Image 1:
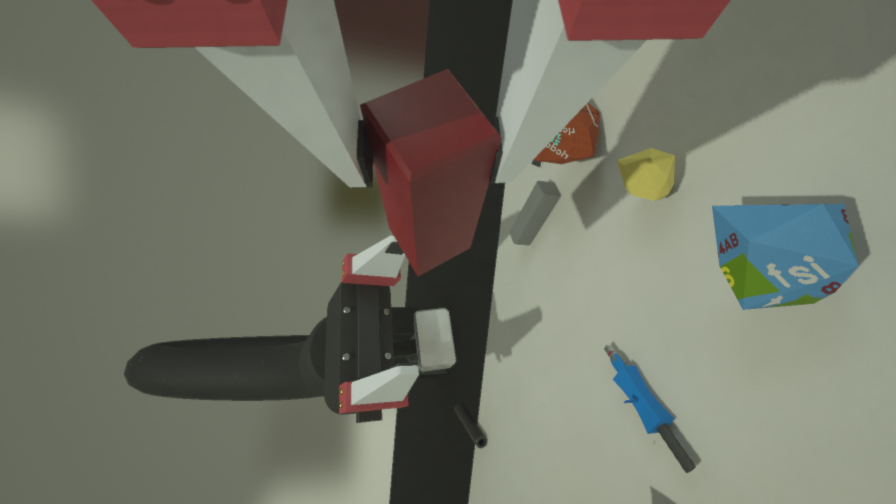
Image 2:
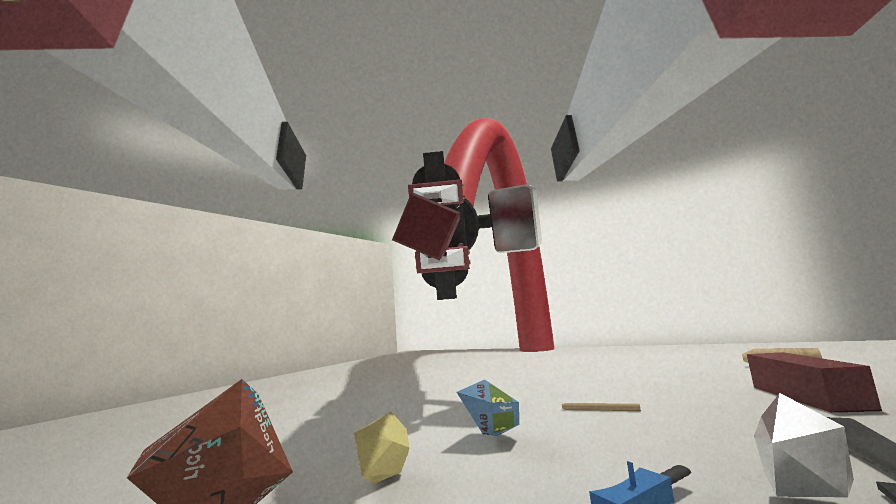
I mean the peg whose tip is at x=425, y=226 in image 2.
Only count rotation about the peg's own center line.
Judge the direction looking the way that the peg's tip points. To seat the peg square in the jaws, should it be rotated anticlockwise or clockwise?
Clockwise
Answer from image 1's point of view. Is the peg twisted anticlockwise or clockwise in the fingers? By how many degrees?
28° anticlockwise
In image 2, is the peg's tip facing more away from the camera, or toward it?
Toward
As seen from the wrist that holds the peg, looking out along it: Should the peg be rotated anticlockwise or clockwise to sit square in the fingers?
Clockwise
